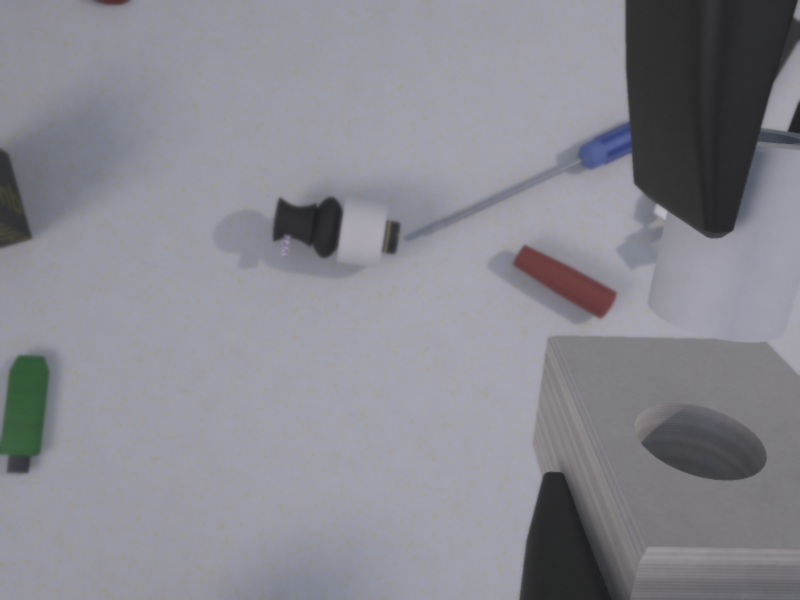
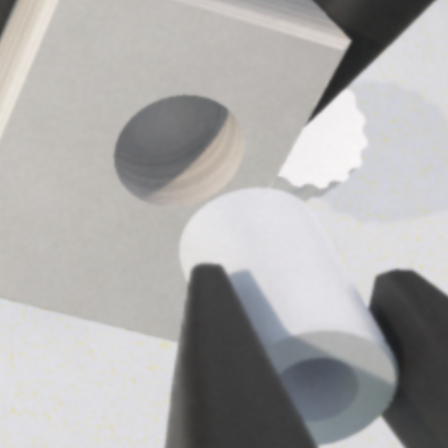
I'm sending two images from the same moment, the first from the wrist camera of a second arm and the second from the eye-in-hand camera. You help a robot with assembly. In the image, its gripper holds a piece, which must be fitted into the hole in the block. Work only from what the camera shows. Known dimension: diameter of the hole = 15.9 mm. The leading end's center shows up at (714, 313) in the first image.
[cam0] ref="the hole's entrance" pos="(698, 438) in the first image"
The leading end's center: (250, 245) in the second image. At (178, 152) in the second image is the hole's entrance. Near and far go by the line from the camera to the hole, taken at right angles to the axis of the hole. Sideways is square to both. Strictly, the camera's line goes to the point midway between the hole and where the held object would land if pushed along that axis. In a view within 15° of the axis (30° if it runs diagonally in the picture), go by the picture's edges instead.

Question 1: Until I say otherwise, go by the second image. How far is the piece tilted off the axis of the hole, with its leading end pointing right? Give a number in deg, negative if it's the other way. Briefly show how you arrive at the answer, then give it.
Leading end at (250, 245)
20 mm back along its center line: (313, 387)
If it were straight, that would be at (324, 381)
The difference has a component of 12.7 px left
At about 11.35 px/mm, that's 12.7 / 11.35 = 1.1 mm
Its rear end leans asin(1.1 / 20) = 3° that way, so its leading end points right
=> 3
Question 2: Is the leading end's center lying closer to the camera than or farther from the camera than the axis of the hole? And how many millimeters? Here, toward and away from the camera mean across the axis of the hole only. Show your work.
The second image: leading end at (250, 245), hole at (178, 152)
The first image: leading end at (714, 313), hole at (698, 438)
Let g be the gap along the axis, d the offset away from the second image's camera, and s the offset to the right in the second image
s ≈ 2.1 mm
In the second image it looks 11.8 mm out along the axis: 0.58 g + 0.81 d - 0.01 s = 11.8
In the first image it looks 14.4 mm out along the axis: 0.84 g + 0.12 d - 0.54 s = 14.4
Solving: g = 18.3 mm, d = 1.5 mm
=> Farther, 1.5 mm
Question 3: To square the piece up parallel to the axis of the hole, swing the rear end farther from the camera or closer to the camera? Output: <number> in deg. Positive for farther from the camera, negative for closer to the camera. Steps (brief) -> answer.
Leading end at (250, 245)
20 mm back along its center line: (313, 387)
If it were straight, that would be at (324, 381)
The difference has a component of 1.8 px farther from the camera
At about 8.41 px/mm, that's 1.8 / 8.41 = 0.2 mm
Its rear end leans asin(0.2 / 20) = 1° that way, so its leading end points closer to the camera
=> -1
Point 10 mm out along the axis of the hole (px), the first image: (716, 372)
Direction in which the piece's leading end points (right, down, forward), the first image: [-0.06, 0.92, 0.40]
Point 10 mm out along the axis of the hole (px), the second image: (203, 199)
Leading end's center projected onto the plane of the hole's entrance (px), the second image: (199, 153)
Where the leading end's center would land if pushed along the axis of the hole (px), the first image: (681, 441)
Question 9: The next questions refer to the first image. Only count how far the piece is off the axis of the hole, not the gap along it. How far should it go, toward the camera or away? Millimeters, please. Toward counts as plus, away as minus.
-1.7 mm
